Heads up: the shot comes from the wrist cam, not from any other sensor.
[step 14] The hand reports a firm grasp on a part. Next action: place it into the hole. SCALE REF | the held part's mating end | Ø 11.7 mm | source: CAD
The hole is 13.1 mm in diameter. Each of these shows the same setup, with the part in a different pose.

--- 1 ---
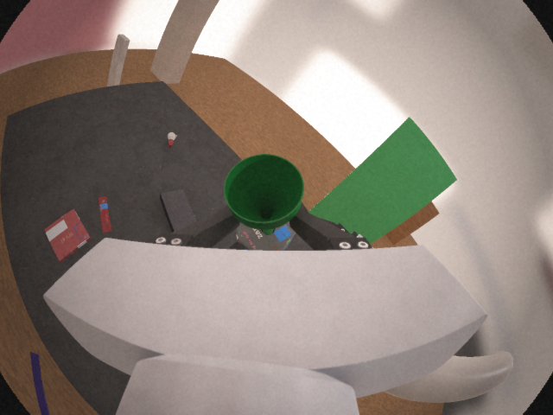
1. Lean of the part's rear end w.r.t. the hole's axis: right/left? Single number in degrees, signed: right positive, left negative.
-3.8
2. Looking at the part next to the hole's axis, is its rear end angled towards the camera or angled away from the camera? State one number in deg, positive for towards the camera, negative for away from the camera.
0.4
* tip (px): [267, 230]
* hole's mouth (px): [268, 228]
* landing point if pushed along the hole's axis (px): [267, 231]

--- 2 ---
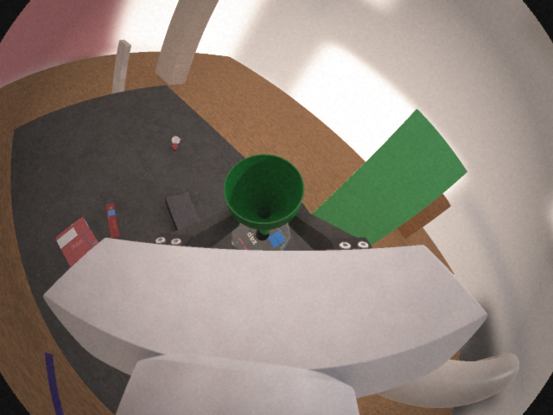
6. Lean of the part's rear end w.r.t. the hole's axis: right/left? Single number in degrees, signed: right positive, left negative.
2.2
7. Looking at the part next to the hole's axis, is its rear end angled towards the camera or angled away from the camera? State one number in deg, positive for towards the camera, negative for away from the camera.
-0.2
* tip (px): [265, 229]
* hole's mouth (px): [262, 233]
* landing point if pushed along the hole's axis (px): [265, 232]

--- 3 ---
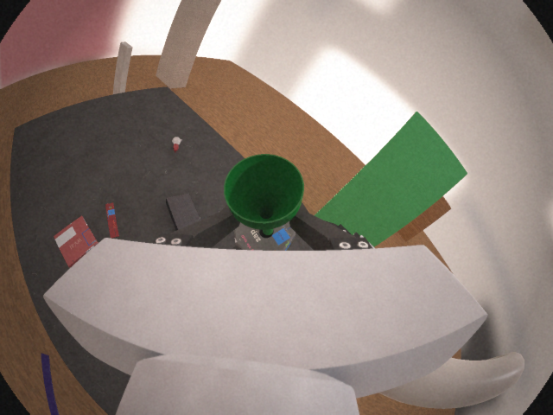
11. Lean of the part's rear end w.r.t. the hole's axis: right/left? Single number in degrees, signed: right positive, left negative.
0.0
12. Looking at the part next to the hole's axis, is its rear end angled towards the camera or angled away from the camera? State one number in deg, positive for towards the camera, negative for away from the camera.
0.0
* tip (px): [267, 230]
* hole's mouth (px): [266, 231]
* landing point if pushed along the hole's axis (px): [268, 231]
